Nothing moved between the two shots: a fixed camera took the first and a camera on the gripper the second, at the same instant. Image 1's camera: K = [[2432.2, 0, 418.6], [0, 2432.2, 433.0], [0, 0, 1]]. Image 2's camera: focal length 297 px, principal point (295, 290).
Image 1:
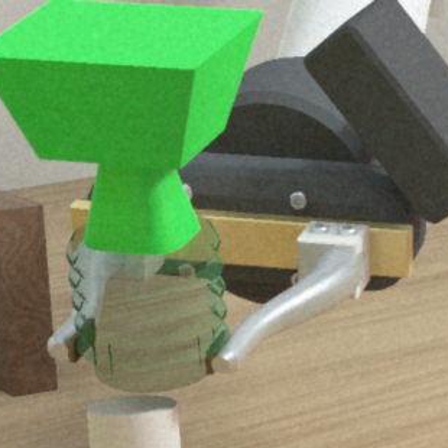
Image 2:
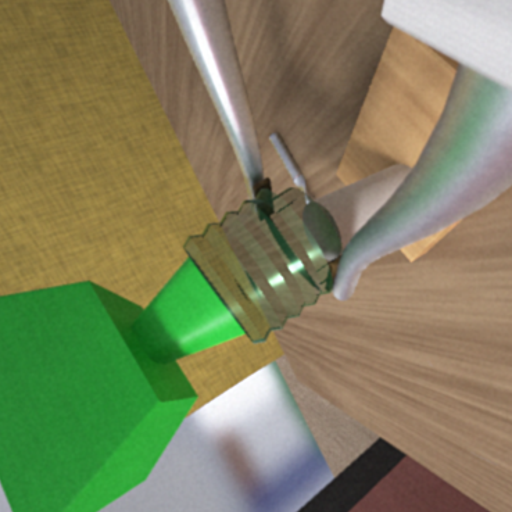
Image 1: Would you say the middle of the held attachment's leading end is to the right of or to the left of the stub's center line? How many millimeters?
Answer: right, 7 mm
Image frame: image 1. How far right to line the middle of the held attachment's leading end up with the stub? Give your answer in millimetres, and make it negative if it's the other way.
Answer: -7
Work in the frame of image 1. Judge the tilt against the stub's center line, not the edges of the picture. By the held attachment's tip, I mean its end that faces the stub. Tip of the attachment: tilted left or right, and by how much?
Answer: Right by 2°
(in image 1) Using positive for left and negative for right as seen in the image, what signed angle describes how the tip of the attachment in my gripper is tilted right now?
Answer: -2°
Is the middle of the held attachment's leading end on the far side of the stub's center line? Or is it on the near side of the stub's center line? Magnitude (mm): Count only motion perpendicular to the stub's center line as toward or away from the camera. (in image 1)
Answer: far side, 8 mm
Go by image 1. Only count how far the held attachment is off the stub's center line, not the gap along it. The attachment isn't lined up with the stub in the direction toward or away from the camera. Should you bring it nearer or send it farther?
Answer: Nearer
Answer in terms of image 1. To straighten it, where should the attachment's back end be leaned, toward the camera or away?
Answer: It should be leaned away from the camera.
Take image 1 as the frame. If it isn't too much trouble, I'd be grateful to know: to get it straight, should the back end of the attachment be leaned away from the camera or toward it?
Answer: Away
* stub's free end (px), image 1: (132, 405)
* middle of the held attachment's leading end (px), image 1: (156, 366)
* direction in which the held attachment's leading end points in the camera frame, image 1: [0.05, 0.89, 0.46]
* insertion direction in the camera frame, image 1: [0.04, 0.97, 0.25]
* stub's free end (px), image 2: (320, 232)
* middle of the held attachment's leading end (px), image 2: (313, 230)
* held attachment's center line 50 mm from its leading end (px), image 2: (182, 321)
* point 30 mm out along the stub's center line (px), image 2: (250, 266)
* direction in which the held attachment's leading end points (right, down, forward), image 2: [0.80, -0.58, 0.18]
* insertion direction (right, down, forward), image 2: [0.81, -0.46, 0.36]
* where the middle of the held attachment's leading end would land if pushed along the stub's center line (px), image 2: (332, 221)
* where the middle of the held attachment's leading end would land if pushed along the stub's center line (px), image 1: (158, 397)
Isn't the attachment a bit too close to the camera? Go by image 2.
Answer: Yes
